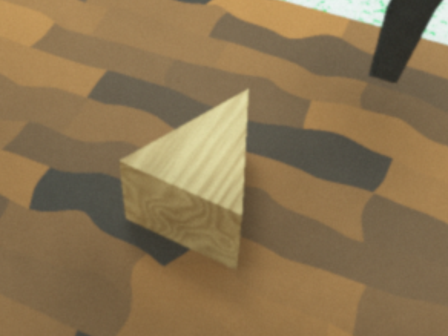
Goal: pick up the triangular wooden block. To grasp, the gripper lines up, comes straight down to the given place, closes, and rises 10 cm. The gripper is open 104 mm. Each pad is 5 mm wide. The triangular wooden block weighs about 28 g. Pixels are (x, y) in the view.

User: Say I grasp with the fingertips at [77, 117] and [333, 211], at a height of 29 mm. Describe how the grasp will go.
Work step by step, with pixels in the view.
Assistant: Way in: clear.
The fingers overlap it by 7 mm from their tips.
Width at the pads: 33 mm
Once gripped, the pads press on it about 25° from head-on.
Weight: about 28 g
Center of mass: [202, 182], 1 mm horizontally from the middle of where it's gripped
The pads can hold that.
Answer: It's held firmly, and lifts cleanly.
